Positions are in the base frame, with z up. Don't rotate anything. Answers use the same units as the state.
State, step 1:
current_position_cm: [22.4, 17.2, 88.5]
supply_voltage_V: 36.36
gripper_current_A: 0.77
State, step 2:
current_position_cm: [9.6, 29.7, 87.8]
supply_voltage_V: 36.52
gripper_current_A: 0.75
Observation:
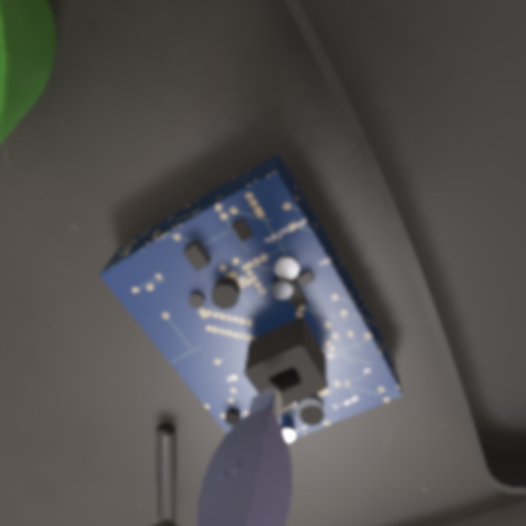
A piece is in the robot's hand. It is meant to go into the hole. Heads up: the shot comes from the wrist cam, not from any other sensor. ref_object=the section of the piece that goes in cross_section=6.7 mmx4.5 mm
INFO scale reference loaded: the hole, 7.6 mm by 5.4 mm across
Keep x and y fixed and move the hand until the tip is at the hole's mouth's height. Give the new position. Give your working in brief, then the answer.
Now at [9.6, 29.7, 87.8]
Move by [0.0, 0.0, -0.7]
x: 9.6 + 0.0 = 9.6
y: 29.7 + 0.0 = 29.7
z: 87.8 - 0.7 = 87.1
Answer: [9.6, 29.7, 87.1]
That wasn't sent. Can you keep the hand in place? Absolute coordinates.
[9.6, 29.7, 87.8]
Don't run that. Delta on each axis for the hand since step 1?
[-12.8, 12.5, -0.7]
